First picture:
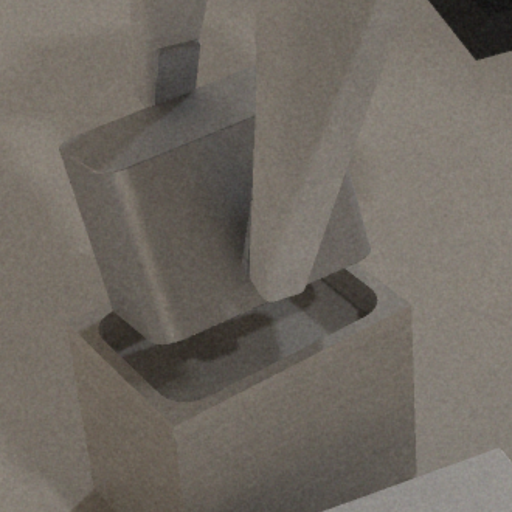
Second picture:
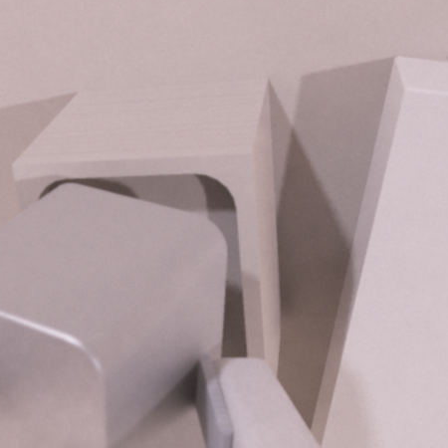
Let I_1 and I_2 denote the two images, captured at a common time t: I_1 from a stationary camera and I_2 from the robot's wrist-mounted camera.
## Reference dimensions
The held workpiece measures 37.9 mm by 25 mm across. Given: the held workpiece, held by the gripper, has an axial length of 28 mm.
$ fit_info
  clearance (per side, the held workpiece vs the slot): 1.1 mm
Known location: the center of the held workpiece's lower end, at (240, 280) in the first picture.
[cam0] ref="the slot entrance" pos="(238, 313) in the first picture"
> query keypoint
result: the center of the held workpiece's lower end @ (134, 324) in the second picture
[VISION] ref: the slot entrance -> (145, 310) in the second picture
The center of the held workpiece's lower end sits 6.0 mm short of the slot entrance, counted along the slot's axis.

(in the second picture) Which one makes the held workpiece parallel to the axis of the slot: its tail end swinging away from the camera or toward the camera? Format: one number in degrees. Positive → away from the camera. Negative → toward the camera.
-9

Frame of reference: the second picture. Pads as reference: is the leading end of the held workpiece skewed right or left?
right

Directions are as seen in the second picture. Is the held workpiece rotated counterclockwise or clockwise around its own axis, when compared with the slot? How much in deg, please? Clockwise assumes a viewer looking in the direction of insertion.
8° clockwise

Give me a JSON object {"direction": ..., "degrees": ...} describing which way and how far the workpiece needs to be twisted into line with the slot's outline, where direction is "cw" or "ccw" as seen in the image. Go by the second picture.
{"direction": "ccw", "degrees": 8}

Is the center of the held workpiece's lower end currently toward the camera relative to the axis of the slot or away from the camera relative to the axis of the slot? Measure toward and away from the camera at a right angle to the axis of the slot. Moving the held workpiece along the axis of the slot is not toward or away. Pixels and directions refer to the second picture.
toward

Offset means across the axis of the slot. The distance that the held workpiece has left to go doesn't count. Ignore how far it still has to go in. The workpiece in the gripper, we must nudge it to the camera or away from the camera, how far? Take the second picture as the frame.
Away from the camera, 1.0 mm.

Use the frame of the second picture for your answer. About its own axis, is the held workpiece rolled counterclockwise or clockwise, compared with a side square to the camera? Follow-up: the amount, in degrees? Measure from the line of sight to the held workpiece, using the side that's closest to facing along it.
34° counterclockwise

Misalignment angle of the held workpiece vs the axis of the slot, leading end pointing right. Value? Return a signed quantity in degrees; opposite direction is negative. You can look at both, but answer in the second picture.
16

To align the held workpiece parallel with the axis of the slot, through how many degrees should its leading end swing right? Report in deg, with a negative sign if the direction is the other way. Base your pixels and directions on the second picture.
-16
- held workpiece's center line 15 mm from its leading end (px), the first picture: (214, 193)
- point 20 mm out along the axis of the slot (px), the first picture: (228, 210)
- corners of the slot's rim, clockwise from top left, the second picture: (30, 180), (233, 171), (253, 433), (72, 424)
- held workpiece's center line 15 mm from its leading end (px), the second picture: (73, 387)
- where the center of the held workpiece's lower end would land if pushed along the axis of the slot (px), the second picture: (142, 302)
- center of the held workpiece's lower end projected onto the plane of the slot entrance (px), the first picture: (243, 309)

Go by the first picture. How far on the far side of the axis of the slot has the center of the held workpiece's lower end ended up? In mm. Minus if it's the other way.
0.8

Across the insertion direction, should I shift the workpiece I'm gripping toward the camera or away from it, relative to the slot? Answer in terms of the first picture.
I should shift it toward the camera.

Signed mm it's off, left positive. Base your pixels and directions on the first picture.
-0.9 mm

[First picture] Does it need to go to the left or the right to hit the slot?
left

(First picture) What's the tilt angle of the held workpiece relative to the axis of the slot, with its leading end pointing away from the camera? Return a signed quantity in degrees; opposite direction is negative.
-15

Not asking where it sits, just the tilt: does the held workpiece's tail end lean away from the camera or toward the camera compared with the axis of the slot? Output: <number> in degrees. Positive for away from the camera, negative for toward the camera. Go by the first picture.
15
